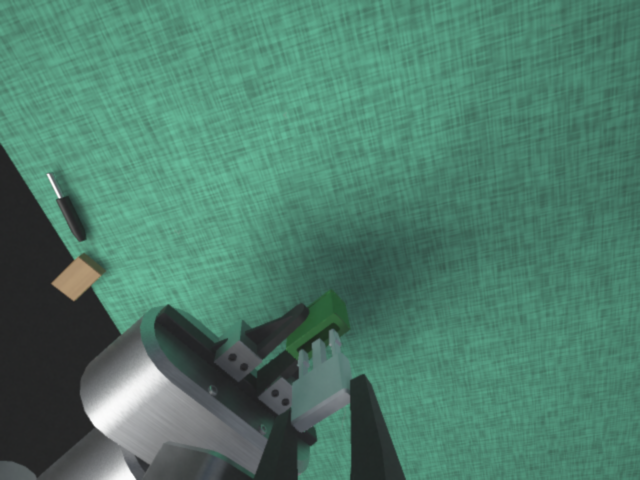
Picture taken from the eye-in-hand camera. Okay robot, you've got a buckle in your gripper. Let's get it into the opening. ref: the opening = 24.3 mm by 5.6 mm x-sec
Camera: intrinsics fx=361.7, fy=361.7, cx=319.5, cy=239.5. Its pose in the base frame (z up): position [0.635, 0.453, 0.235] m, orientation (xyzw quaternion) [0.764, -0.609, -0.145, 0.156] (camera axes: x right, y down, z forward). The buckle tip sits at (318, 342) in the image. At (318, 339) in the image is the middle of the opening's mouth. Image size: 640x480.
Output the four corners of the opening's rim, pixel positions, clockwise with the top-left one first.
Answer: (295, 349), (333, 321), (341, 329), (302, 356)
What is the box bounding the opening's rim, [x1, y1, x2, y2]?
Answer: [295, 321, 341, 356]
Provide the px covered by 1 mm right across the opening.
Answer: 2.1
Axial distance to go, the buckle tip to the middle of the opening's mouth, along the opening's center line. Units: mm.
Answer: 2.6 mm
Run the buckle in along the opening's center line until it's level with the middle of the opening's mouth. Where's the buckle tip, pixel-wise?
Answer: (318, 339)
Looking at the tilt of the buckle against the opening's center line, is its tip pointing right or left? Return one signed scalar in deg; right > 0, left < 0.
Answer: 0
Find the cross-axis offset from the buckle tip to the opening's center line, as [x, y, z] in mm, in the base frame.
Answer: [-0.1, 0.1, 0.0]
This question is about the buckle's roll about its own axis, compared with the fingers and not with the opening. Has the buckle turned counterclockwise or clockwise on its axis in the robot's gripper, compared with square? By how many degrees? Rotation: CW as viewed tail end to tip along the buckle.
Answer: 7 degrees counterclockwise
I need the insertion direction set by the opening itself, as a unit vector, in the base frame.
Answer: [-0.07, 0.06, -1.00]
